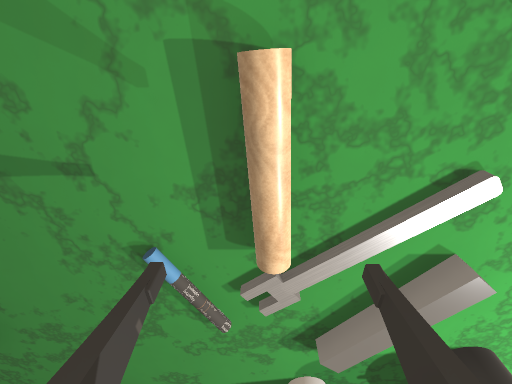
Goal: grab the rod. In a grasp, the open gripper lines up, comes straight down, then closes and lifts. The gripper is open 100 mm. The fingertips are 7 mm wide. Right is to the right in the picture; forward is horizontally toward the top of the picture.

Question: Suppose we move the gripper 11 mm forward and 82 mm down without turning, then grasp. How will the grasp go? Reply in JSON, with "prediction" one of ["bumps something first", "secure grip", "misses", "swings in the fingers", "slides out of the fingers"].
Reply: {"prediction": "secure grip"}
